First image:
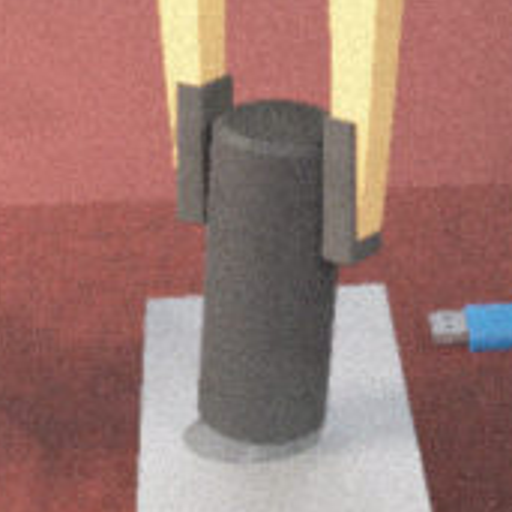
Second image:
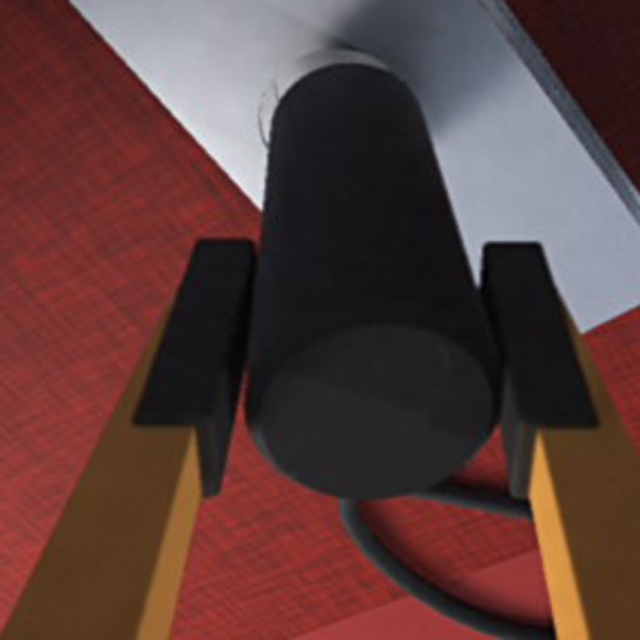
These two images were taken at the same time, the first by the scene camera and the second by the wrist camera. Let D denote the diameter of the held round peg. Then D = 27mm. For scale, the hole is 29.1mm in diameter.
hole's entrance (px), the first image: (252, 433)
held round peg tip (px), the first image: (261, 418)
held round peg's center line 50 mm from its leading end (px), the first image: (276, 195)
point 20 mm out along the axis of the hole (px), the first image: (246, 344)
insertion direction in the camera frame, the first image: [0.07, 0.94, 0.33]
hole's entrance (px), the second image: (339, 124)
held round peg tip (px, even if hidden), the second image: (347, 130)
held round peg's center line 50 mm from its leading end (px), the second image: (367, 316)
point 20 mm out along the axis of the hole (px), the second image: (325, 181)
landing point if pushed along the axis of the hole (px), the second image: (349, 121)
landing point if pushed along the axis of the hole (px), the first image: (262, 434)
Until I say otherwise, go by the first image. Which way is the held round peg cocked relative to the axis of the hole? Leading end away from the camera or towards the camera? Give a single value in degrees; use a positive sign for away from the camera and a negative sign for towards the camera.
5
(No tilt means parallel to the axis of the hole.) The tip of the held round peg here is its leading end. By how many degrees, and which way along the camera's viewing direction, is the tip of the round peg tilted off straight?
5° away from the camera
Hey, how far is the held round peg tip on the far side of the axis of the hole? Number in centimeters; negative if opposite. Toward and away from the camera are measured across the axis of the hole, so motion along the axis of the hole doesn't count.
-0.1
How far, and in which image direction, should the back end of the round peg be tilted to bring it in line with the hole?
7° to the left
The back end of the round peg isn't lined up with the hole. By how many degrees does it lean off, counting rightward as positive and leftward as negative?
+7°
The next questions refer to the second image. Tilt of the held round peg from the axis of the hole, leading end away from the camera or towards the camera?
away
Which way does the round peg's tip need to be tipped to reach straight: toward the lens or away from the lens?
Toward the lens, by 2°.
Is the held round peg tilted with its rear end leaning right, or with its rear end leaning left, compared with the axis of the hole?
right
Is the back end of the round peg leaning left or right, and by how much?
Right, 8°
